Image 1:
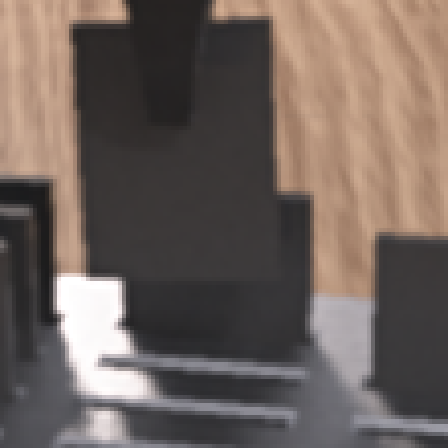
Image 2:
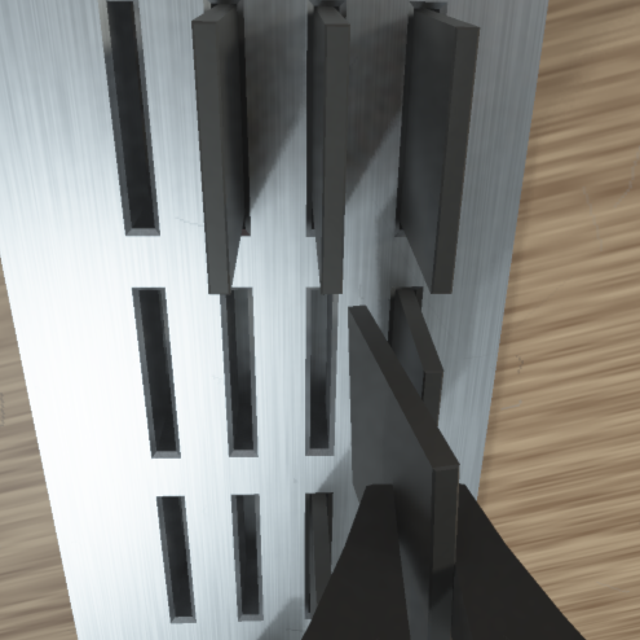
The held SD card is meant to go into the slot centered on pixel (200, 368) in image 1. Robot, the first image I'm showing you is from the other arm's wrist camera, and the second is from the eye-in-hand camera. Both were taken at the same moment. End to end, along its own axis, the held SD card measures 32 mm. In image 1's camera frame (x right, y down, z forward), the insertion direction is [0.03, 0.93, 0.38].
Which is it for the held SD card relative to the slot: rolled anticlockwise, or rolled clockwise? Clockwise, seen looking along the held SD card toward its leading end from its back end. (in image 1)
anticlockwise

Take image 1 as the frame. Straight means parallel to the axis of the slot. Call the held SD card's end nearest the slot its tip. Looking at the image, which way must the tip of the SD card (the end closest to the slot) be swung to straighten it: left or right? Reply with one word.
left

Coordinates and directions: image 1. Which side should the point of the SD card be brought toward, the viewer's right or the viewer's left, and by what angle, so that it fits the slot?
The viewer's left, 2.1°

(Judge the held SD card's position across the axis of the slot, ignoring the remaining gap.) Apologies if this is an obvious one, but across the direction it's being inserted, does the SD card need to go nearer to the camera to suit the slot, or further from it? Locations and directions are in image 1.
nearer

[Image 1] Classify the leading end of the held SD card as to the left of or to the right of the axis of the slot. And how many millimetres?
2 mm left

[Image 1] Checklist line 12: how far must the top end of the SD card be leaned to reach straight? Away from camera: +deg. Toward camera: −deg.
-7.5°

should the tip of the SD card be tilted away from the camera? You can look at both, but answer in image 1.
yes
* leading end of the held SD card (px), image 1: (182, 279)
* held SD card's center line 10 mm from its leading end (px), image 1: (179, 200)
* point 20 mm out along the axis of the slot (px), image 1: (199, 217)
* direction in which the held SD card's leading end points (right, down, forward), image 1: [0.06, 0.97, 0.25]
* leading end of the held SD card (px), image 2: (358, 398)
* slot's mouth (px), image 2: (320, 376)
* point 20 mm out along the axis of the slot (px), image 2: (328, 471)
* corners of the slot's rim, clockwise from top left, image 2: (311, 291), (333, 291), (329, 451), (310, 452)
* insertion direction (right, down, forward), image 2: [-0.06, -0.46, 0.89]
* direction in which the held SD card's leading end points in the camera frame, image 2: [-0.18, -0.40, 0.90]
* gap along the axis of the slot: 10 mm
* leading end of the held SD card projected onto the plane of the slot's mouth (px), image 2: (351, 357)
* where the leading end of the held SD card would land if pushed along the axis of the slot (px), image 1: (183, 352)
